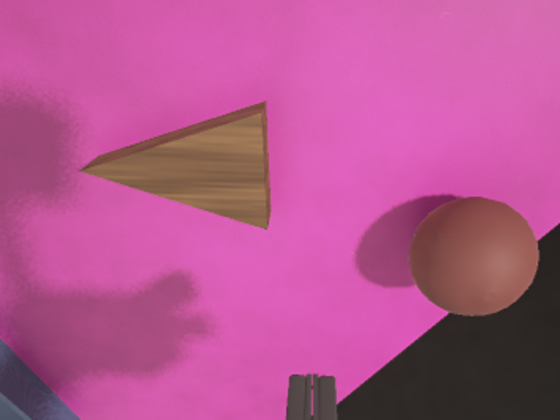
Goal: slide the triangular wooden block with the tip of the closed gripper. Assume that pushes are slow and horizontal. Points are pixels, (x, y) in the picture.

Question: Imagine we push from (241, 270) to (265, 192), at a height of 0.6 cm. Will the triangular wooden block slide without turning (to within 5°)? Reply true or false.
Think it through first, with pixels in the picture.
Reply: In the picture, it goes mostly up.
The center of mass is at (207, 167).
The push's line passes right of the center of mass.
Pushing up, right of the center of mass, turns it counterclockwise.
Answer: false
